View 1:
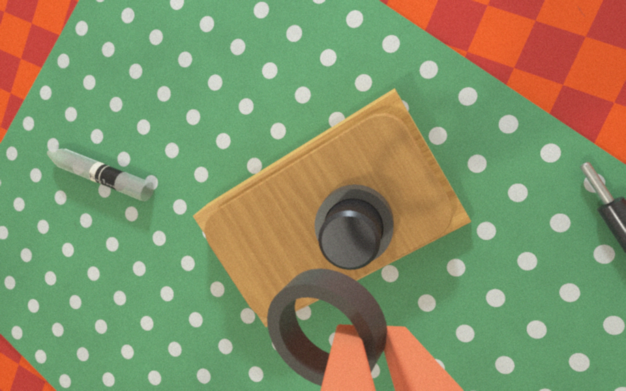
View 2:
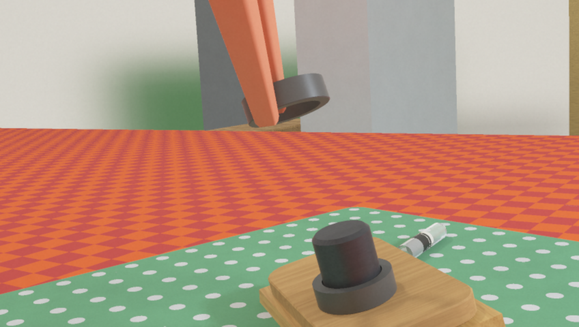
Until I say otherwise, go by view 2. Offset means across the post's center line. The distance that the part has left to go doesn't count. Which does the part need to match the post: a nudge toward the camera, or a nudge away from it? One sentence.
It needs a nudge toward the camera.

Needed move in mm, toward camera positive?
0.9 mm

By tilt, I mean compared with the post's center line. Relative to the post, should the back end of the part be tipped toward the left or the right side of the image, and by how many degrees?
Toward the right side, 3 degrees

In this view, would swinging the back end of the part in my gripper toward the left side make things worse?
Yes

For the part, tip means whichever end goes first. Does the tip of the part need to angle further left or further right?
Further left

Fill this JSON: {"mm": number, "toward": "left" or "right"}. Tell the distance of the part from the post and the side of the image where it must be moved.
{"mm": 6.5, "toward": "right"}

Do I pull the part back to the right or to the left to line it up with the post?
right

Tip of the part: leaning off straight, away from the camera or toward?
Toward
